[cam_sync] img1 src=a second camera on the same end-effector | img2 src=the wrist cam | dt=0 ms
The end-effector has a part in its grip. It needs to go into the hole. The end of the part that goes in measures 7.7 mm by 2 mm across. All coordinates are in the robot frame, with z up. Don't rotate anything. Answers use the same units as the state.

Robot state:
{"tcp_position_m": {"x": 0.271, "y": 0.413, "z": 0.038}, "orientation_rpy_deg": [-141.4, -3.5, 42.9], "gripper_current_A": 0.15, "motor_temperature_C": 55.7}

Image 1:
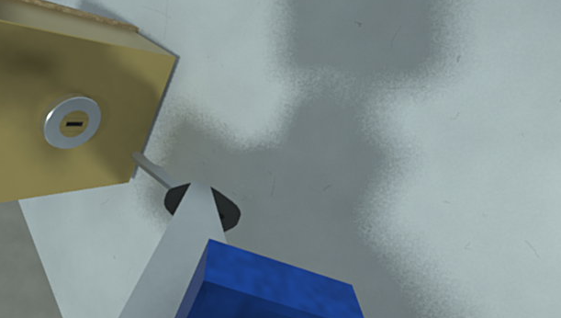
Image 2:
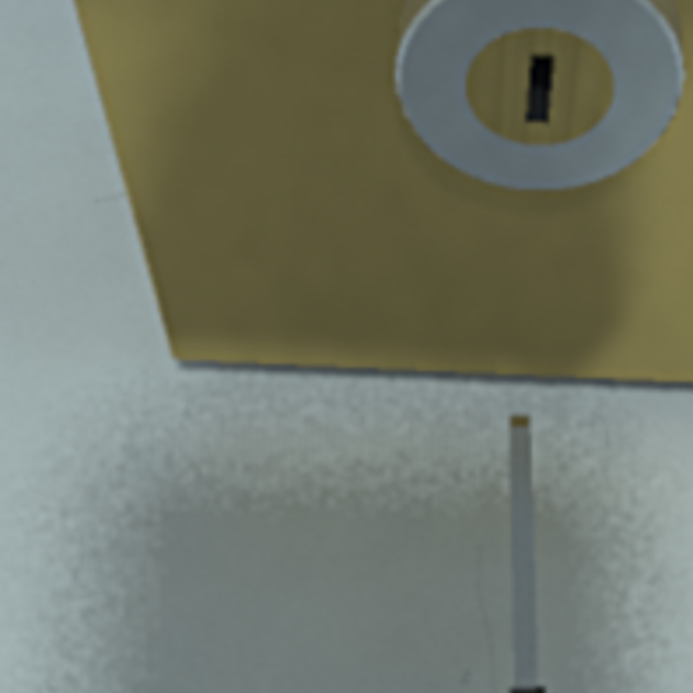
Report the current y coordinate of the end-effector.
0.413

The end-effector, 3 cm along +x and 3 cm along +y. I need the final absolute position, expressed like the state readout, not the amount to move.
{"x": 0.301, "y": 0.443, "z": 0.038}
